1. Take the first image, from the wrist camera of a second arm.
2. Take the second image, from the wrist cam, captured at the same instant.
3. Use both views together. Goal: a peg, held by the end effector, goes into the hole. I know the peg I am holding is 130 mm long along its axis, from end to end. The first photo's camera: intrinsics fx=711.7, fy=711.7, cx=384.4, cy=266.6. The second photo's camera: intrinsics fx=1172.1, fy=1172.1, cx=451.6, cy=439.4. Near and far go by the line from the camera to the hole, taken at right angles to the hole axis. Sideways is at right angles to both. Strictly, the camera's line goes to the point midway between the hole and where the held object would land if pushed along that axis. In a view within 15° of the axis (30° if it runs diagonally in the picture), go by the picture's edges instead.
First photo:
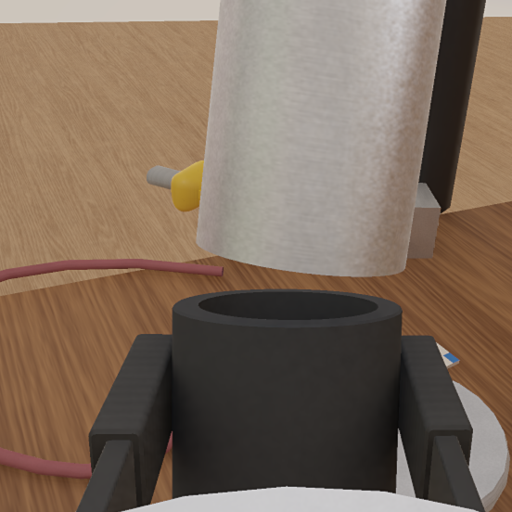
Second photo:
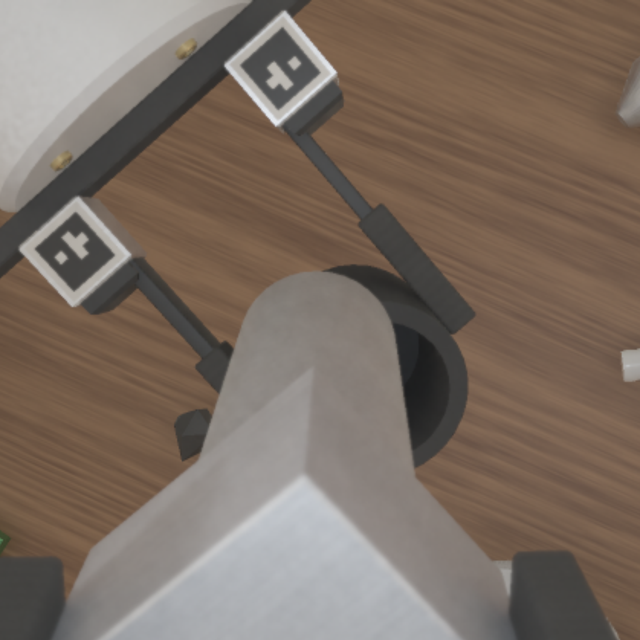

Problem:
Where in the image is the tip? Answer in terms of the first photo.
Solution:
[302, 252]
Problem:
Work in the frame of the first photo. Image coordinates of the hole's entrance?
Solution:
[289, 304]
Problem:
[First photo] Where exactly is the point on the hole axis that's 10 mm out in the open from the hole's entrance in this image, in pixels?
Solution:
[290, 248]
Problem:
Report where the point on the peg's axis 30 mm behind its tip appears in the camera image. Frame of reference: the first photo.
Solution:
[328, 47]
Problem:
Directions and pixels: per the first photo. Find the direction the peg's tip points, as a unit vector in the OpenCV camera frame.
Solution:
[-0.14, 0.97, 0.17]
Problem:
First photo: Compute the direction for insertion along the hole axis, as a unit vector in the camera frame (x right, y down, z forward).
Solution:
[-0.03, 0.99, 0.10]
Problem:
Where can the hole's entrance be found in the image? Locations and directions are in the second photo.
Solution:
[378, 393]
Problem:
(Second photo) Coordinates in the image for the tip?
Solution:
[317, 347]
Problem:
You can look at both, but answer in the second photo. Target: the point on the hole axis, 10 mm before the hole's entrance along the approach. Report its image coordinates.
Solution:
[385, 407]
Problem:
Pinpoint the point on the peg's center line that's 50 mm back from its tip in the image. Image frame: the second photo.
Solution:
[310, 434]
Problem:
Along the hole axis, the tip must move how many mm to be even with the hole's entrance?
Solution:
11 mm
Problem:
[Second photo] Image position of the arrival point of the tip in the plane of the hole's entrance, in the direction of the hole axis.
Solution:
[312, 333]
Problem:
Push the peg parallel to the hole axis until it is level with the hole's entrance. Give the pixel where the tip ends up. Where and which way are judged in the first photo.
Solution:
[301, 324]
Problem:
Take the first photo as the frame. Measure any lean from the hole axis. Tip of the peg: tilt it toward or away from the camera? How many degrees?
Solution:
Toward, 4.8°
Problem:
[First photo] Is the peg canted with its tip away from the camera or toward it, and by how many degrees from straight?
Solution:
Tip away from the camera, 4.8°
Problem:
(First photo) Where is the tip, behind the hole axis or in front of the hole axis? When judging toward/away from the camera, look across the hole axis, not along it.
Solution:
In front
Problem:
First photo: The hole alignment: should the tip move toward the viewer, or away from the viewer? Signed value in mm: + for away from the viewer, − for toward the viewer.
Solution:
20
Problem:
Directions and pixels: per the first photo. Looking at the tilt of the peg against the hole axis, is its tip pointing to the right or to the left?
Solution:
Left
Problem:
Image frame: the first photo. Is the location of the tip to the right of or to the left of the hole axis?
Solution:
Right
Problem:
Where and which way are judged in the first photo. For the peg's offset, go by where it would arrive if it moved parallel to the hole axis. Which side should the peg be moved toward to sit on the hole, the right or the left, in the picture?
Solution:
left
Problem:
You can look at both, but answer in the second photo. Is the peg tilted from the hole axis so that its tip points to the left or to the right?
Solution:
Right
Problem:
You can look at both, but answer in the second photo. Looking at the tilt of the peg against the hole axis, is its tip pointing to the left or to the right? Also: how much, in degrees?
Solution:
Right, 7.1 degrees
